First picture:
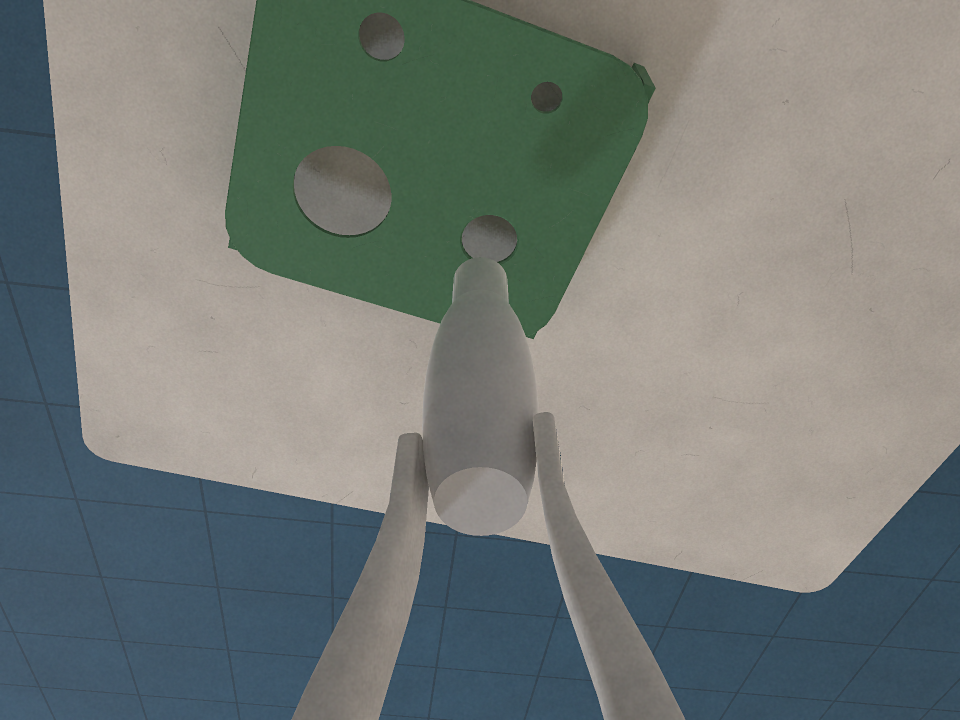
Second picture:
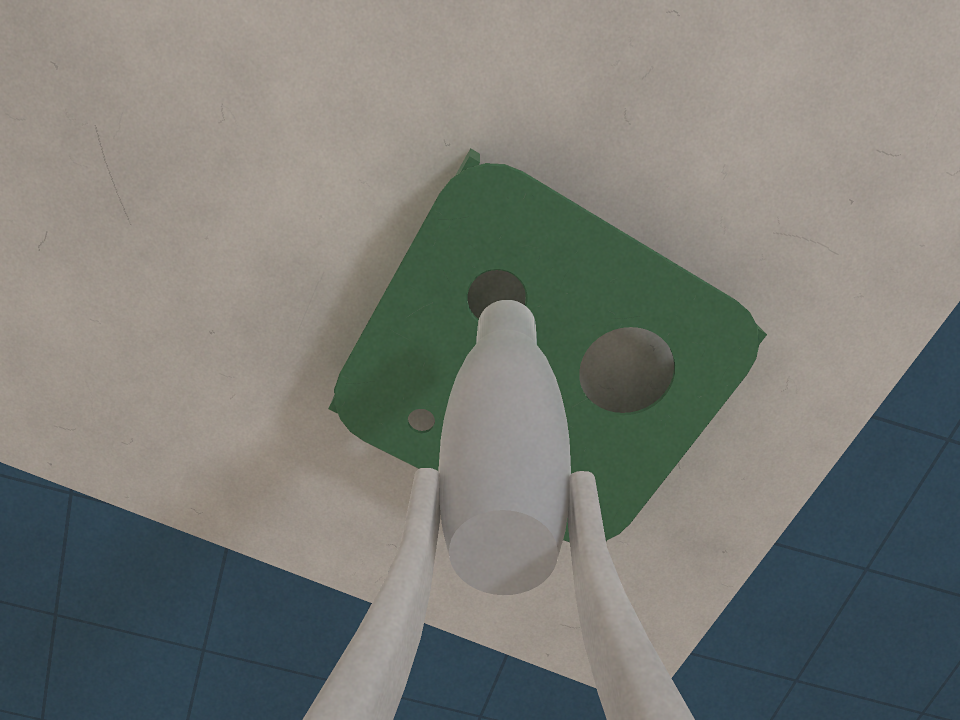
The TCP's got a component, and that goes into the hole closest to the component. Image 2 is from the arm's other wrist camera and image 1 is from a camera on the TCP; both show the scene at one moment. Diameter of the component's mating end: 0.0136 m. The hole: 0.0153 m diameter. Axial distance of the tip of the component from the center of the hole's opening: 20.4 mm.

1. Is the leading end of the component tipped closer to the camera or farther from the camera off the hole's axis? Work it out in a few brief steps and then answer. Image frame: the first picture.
Leading end at [480, 280]
50 mm back along its center line: [480, 396]
If it were straight, that would be at [474, 412]
The difference has a component of 15.0 px closer to the camera
At about 3.85 px/mm, that's 15.0 / 3.85 = 3.9 mm
Its rear end leans asin(3.9 / 50) = 4° that way, so its leading end points farther from the camera
Answer: farther
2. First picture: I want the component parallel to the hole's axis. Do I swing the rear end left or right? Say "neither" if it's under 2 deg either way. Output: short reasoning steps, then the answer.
Leading end at [480, 280]
50 mm back along its center line: [480, 396]
If it were straight, that would be at [474, 412]
The difference has a component of 5.1 px right
At about 5.08 px/mm, that's 5.1 / 5.08 = 1.0 mm
Its rear end leans asin(1.0 / 50) = 1° that way, so its leading end points left
Answer: neither
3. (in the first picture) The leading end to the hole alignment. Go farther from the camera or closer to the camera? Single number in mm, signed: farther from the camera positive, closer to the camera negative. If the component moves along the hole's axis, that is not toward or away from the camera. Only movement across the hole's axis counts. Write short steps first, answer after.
The first picture: leading end at [480, 280], hole at [489, 241]
The second picture: leading end at [506, 325], hole at [496, 299]
Let g be the gap along the axis, d the offset away from the first picture's camera, and s the offset to the right in the first picture
s ≈ -2.0 mm
In the first picture it looks 9.9 mm out along the axis: 0.47 g + 0.88 d + 0.01 s = 9.9
In the second picture it looks 6.4 mm out along the axis: 0.3 g - 0.92 d - 0.27 s = 6.4
Solving: g = 20.5 mm, d = 0.3 mm
Answer: -0.3
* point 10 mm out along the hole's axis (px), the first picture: [488, 259]
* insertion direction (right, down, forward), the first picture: [0.02, -0.61, 0.79]
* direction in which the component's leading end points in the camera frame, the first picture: [0.00, -0.54, 0.84]
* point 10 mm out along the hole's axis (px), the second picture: [497, 311]
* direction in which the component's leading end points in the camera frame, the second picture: [0.04, -0.44, 0.90]
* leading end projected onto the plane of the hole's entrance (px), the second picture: [504, 299]
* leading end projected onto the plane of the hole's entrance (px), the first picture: [482, 241]
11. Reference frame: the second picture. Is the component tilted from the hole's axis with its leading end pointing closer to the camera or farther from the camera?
closer
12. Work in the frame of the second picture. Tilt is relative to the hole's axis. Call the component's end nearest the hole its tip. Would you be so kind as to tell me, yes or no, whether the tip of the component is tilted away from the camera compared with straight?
No
